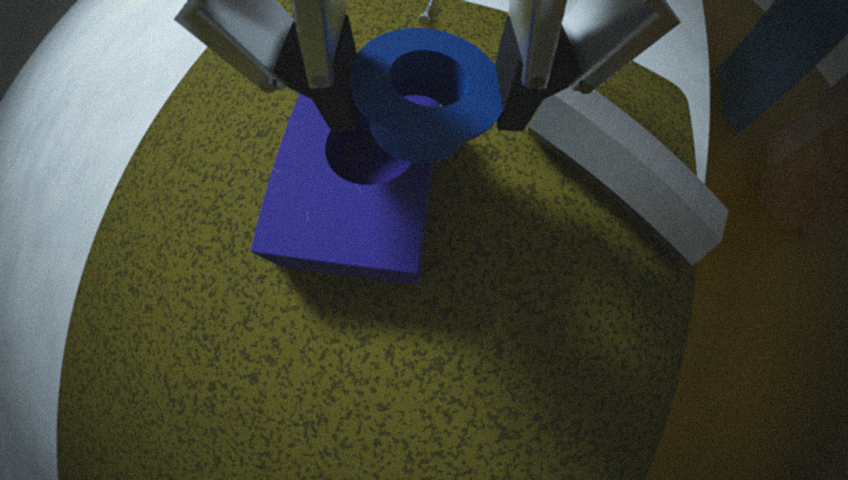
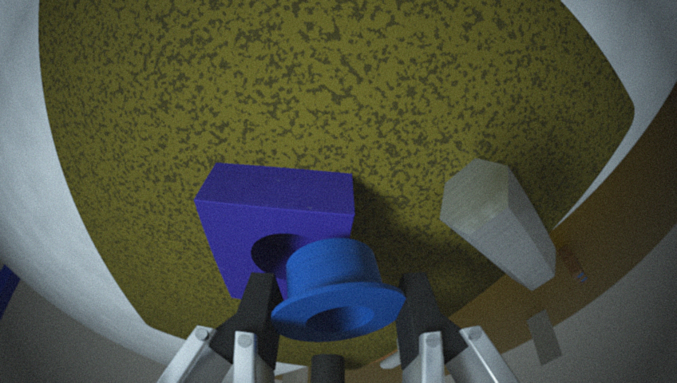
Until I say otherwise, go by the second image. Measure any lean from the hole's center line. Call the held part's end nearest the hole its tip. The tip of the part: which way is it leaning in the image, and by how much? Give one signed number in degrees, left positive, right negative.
9.0°

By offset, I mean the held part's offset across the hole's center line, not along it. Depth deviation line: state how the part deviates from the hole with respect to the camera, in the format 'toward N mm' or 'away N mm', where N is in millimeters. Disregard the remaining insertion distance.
toward 7.5 mm

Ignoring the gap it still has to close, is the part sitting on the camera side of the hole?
Yes

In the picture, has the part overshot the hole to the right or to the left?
It has overshot to the right.
